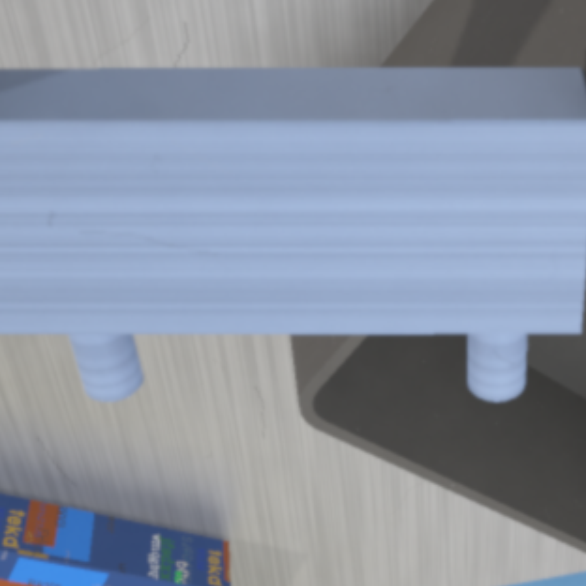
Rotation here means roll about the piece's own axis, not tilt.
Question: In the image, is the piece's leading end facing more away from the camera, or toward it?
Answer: away

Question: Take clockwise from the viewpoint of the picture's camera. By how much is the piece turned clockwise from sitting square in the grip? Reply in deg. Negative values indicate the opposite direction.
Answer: 0
